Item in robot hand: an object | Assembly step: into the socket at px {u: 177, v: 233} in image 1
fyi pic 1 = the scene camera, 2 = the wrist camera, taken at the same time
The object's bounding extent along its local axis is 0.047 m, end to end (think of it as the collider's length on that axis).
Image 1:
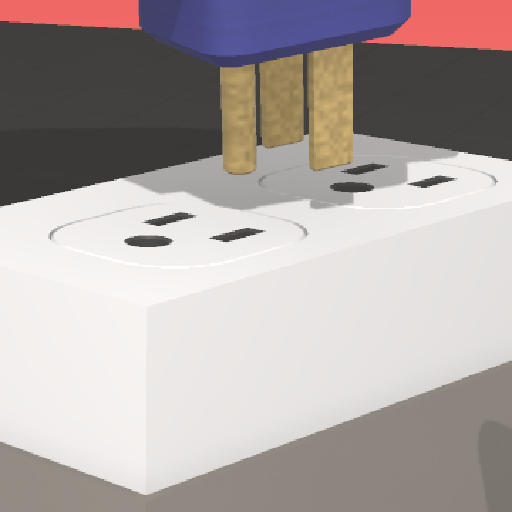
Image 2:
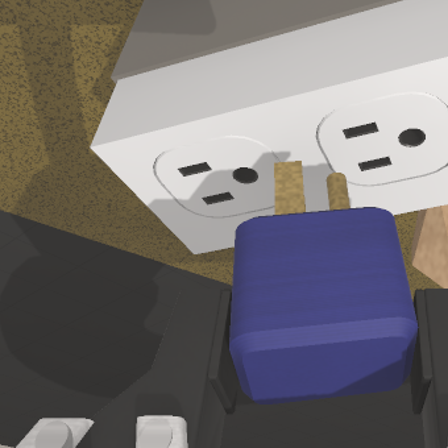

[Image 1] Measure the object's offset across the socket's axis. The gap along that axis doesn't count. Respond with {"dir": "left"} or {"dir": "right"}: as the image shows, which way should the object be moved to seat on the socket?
{"dir": "left"}
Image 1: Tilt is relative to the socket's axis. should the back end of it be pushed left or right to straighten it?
right
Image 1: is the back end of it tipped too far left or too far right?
left
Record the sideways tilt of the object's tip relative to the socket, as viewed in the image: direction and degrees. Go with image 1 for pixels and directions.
Right, 2°
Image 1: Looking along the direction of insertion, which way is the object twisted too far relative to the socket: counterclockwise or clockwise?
clockwise
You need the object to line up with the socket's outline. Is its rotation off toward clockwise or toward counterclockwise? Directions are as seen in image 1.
It's off toward clockwise.
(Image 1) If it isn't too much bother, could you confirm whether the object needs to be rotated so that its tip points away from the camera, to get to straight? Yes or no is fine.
No
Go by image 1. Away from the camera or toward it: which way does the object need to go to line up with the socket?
toward
